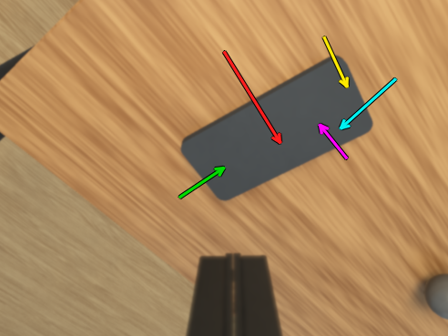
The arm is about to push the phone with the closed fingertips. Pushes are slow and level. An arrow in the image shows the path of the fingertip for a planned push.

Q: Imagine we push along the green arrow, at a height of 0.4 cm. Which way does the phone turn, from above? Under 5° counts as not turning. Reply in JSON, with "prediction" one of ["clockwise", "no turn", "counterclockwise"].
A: {"prediction": "no turn"}

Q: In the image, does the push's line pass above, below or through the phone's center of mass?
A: Through it

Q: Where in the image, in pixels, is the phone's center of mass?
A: [274, 135]

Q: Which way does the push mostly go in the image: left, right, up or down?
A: right
